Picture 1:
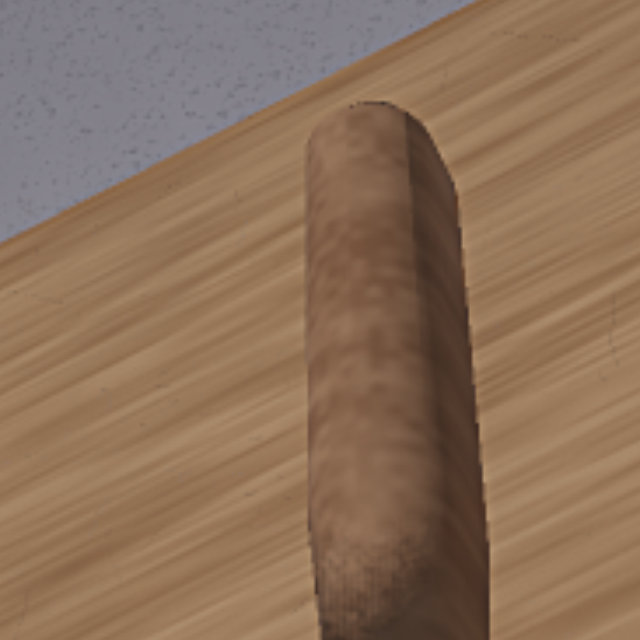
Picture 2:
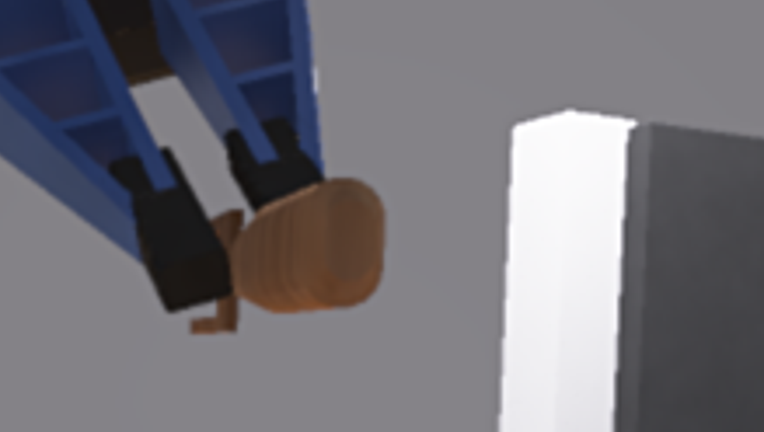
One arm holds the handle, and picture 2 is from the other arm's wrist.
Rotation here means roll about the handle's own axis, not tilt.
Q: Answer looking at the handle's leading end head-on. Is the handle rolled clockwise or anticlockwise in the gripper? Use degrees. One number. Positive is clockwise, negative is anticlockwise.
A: 19

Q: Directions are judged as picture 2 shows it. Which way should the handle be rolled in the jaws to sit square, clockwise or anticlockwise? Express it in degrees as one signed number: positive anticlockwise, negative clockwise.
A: 19

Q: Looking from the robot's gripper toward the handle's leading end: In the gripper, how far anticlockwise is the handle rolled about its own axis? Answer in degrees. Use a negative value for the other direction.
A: 19

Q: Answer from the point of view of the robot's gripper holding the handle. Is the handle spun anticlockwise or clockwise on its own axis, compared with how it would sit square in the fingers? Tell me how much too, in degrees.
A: 19 deg anticlockwise
